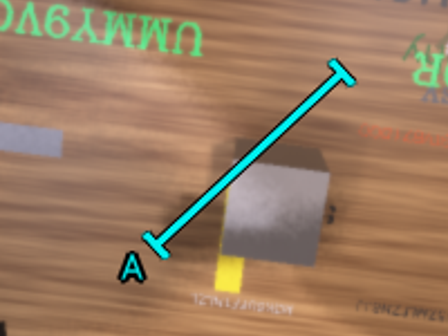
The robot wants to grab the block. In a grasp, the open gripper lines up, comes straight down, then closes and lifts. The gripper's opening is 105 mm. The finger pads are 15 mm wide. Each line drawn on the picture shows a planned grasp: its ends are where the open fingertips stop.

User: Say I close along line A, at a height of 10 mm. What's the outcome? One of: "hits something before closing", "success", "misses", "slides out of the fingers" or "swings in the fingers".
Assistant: slides out of the fingers
